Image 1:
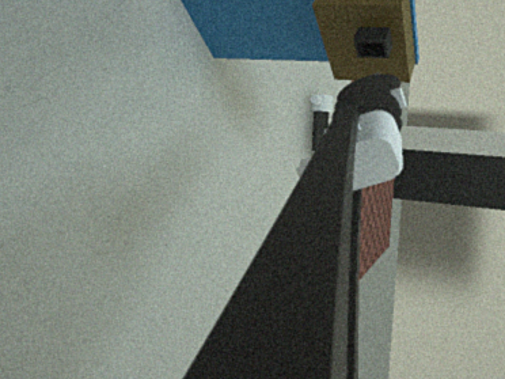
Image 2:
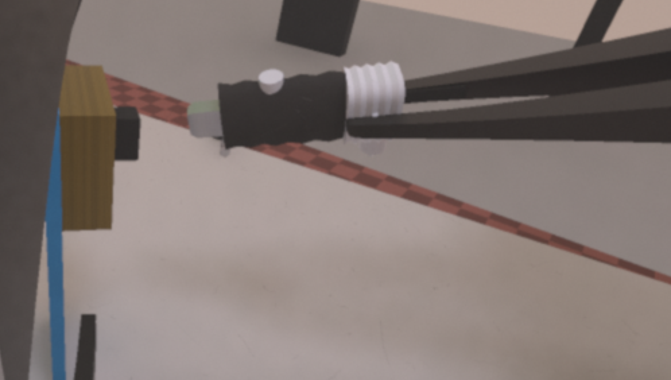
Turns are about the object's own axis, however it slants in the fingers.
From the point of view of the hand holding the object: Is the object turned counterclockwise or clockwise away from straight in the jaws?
counterclockwise
